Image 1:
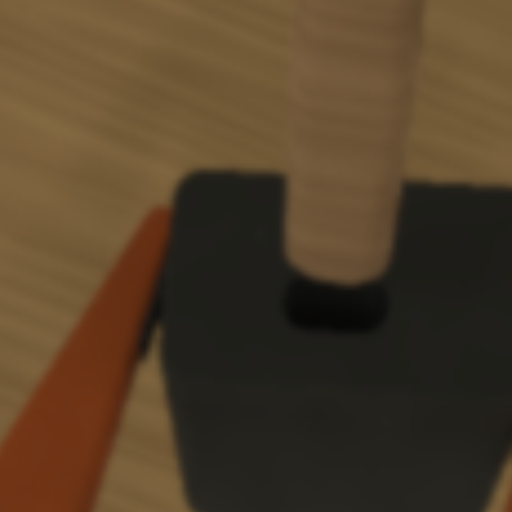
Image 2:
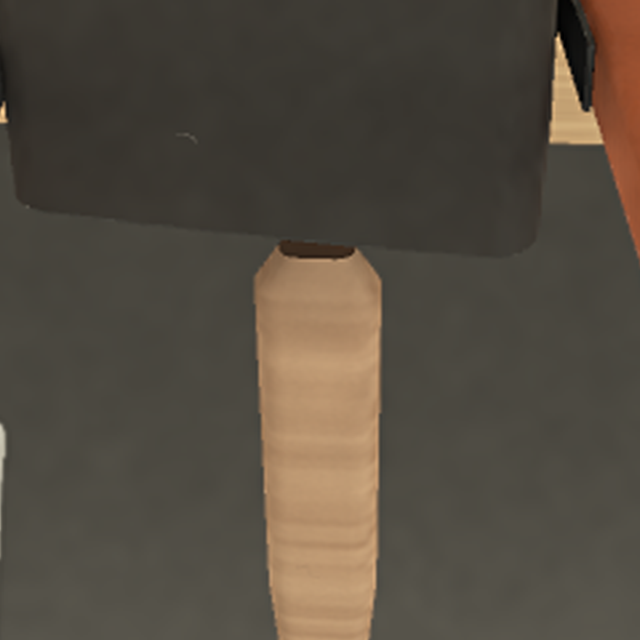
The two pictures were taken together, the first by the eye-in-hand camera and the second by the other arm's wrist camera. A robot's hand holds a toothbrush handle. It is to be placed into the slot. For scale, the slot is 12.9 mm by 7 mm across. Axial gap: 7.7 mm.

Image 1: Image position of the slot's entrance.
(335, 304)

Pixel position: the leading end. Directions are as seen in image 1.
(335, 266)

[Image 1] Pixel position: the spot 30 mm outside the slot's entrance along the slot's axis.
(344, 194)

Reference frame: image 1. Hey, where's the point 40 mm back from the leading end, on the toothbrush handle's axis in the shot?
(353, 74)

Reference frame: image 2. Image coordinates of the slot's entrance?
(309, 182)

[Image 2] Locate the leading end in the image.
(316, 247)

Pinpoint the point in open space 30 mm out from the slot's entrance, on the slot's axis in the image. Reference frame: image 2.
(313, 441)

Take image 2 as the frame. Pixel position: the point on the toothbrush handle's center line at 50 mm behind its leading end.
(322, 600)

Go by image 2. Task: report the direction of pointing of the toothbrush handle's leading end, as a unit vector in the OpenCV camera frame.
[-0.02, -0.91, -0.42]

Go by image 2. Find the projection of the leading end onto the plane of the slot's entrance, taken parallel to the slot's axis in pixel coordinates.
(316, 174)

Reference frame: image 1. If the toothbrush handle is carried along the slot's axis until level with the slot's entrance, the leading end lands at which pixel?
(333, 292)

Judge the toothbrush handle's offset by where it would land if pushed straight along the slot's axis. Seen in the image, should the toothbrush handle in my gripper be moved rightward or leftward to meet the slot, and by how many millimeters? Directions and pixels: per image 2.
Leftward, 0.6 mm

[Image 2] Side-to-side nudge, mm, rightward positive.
-0.6 mm

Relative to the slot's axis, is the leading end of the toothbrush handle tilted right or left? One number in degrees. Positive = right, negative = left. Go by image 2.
0

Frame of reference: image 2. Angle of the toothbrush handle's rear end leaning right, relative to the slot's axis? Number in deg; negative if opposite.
0

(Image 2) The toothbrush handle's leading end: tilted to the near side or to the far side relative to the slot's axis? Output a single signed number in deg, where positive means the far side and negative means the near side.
-3

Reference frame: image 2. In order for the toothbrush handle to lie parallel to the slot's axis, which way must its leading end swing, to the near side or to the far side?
far side

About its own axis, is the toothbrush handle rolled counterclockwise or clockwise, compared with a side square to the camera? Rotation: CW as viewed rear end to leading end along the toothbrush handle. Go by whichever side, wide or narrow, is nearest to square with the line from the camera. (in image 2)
counterclockwise

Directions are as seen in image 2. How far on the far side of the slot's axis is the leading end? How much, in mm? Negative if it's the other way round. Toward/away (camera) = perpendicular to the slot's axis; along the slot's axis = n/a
1.3
